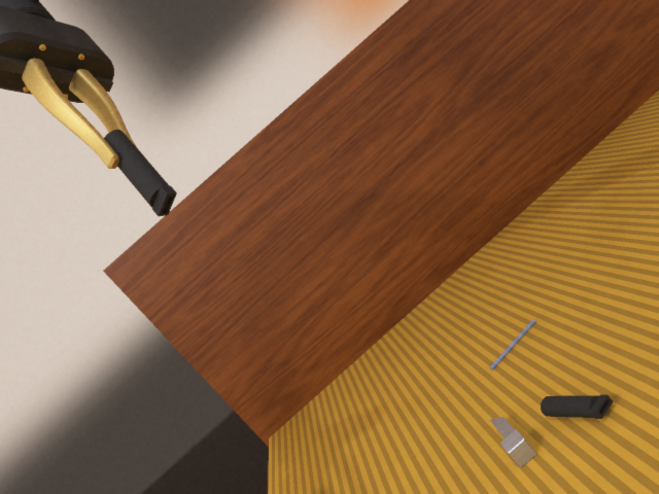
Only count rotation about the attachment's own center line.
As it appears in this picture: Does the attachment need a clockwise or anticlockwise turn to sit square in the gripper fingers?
clockwise
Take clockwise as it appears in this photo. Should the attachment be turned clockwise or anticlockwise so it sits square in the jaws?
clockwise
